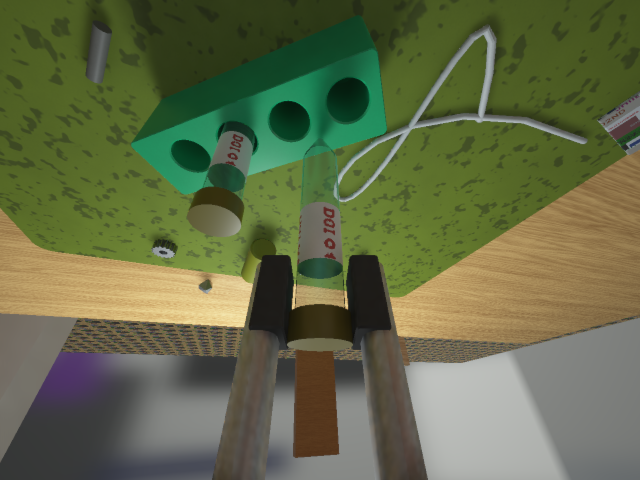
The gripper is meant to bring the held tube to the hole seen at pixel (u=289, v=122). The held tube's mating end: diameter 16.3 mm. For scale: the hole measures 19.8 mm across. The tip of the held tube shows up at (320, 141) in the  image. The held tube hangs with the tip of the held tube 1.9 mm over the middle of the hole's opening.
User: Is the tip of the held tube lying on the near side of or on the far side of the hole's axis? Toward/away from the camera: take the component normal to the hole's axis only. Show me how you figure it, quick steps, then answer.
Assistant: Tip at (320, 141), hole at (289, 122)
Gap along the axis ≈ 1.9 mm
Pushed straight in, it lands at (319, 139)
Its miss has a component of 16.0 px to the far side
Scale that way ≈ 1.86 px/mm
Offset = 16.0 / 1.86 = 8.6 mm
Answer: Far side
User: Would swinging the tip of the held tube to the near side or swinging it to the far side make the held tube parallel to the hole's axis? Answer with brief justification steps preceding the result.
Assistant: If it were straight, the held tube would be seen about 33° from end-on
It's seen about 35° from end-on
Its back end leans 35 - 33 = 2° to the far side, so its tip points to the near side
Answer: Far side
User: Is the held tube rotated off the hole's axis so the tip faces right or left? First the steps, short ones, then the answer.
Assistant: Tip at (320, 141)
50 mm back along its center line: (320, 218)
If it were straight, that would be at (323, 214)
The difference has a component of 3.5 px left
At about 2.49 px/mm, that's 3.5 / 2.49 = 1.4 mm
Its back end leans asin(1.4 / 50) = 2° that way, so its tip points right
Answer: Right
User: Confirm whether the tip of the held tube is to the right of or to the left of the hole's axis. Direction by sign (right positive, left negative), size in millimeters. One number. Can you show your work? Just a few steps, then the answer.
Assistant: Tip at (320, 141), hole at (289, 122)
Gap along the axis ≈ 1.9 mm
Pushed straight in, it lands at (319, 139)
Its miss has a component of 30.3 px right
Scale that way ≈ 1.99 px/mm
Offset = 30.3 / 1.99 = 15.2 mm
Answer: 15.2
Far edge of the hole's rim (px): (290, 140)
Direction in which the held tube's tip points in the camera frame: [0.00, -0.84, 0.55]
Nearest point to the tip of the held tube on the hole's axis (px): (289, 124)
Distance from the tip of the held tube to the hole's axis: 17.5 mm
